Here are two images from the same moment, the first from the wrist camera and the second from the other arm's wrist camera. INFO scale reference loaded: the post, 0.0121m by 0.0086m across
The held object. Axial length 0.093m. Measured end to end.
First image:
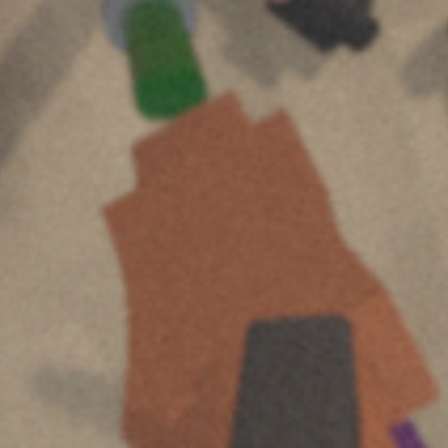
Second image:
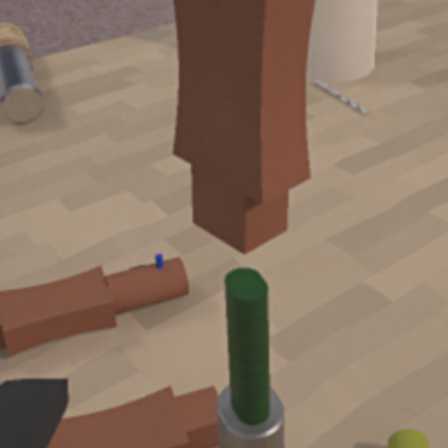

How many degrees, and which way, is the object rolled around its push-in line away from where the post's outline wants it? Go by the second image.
20° counterclockwise.

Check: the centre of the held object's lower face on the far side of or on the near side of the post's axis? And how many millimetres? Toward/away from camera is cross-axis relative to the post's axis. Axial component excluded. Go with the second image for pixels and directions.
2.9 mm to the near side

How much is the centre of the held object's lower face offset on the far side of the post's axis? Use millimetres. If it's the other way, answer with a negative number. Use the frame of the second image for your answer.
-2.9

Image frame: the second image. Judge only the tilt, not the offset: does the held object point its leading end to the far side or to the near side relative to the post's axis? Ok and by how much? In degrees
1° to the near side

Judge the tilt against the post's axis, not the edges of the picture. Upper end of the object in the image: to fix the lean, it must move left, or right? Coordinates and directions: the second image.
left

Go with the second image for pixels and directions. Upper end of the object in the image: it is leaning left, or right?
right
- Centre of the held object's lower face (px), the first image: x=201, y=153
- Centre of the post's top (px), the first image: x=170, y=95
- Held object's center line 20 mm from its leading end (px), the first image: x=221, y=217
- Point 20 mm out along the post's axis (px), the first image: x=185, y=149
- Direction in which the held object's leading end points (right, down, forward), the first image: [-0.26, -0.51, 0.82]
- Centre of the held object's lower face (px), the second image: x=239, y=226
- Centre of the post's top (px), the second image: x=246, y=283
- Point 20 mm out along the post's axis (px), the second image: x=243, y=210
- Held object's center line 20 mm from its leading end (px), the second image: x=240, y=144
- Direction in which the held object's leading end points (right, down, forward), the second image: [-0.03, 0.90, 0.44]
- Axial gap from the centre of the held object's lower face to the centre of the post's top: 17.9 mm
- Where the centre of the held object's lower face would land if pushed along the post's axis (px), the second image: x=242, y=292
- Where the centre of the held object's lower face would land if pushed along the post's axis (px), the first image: x=187, y=104

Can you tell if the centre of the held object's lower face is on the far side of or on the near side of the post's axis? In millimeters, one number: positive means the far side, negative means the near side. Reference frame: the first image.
+2.3
